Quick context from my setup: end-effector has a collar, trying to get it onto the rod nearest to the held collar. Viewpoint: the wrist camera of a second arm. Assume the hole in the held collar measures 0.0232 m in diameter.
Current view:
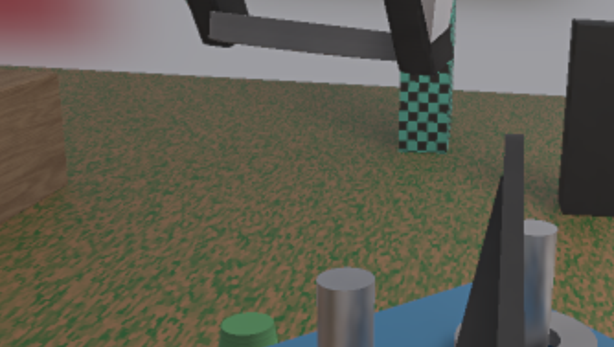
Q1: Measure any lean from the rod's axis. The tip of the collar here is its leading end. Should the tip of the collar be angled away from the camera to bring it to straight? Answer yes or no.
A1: yes
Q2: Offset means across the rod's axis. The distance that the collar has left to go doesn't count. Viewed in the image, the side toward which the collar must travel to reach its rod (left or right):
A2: Right
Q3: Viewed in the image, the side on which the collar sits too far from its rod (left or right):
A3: Left
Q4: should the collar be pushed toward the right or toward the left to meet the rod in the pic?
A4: toward the right
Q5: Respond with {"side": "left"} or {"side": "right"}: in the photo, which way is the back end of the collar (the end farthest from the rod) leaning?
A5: {"side": "right"}
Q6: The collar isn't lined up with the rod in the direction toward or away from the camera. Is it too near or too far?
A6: Too near
